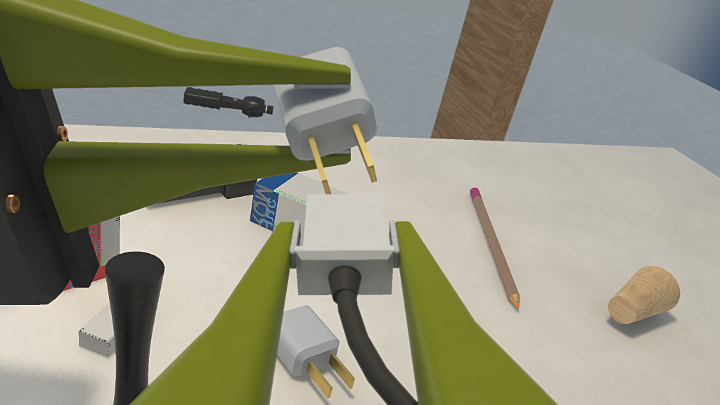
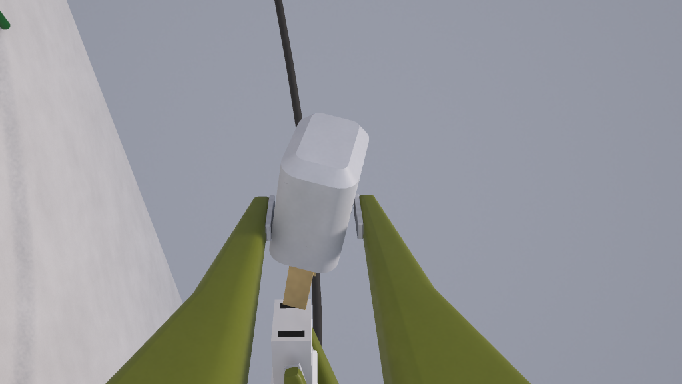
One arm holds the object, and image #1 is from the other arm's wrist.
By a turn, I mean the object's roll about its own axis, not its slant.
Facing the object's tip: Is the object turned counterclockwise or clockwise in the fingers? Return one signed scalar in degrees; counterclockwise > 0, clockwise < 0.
13
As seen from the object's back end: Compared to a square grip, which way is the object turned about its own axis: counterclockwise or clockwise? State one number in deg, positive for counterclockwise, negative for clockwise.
-13
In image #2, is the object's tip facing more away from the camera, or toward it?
Away
